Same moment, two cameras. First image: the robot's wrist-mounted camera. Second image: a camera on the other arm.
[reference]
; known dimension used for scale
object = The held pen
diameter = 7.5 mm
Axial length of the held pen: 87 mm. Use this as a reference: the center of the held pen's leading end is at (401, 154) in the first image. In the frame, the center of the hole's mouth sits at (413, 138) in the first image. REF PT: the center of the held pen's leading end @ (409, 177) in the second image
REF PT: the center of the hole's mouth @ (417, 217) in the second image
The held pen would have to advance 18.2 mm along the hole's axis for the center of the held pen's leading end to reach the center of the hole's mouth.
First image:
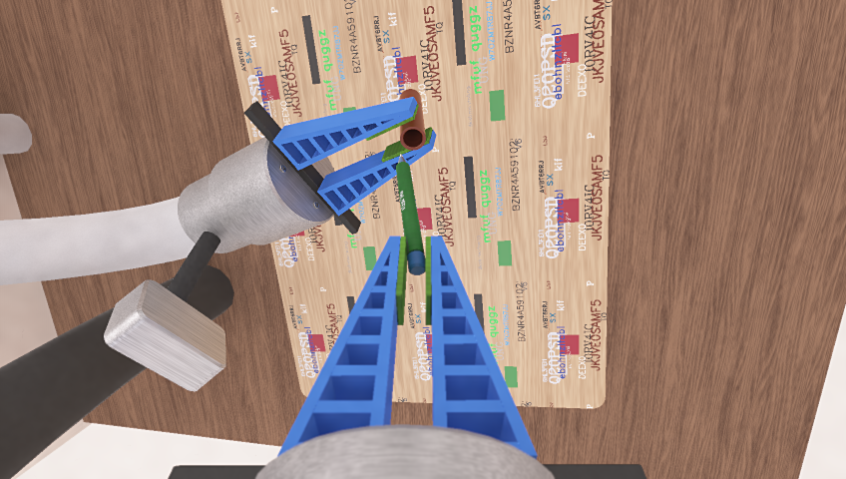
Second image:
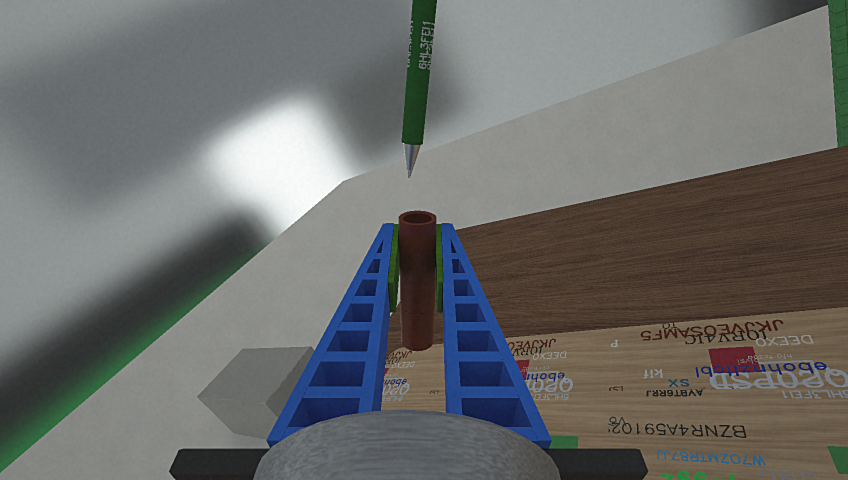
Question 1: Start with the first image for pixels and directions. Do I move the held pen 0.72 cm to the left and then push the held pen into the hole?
No. That move goes the wrong way. Tilt the held pen's back end 4° to the left and 4° toward the viewer, pivoting on its leading end. Shift the held pen 0.72 cm to the right. Then slide it straight in.
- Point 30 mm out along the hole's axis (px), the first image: (414, 164)
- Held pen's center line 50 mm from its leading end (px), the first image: (409, 212)
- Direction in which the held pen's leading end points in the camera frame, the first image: [-0.13, -0.69, 0.72]
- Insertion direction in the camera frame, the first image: [-0.06, -0.64, 0.77]
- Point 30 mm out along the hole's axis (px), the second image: (417, 141)
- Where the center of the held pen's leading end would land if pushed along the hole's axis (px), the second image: (409, 223)
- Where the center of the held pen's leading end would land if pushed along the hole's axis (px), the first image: (400, 140)
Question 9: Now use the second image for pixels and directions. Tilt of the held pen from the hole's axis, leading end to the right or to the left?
Left
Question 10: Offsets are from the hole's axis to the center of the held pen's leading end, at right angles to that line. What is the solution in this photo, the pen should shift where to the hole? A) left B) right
B
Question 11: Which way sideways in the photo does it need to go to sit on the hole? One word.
right
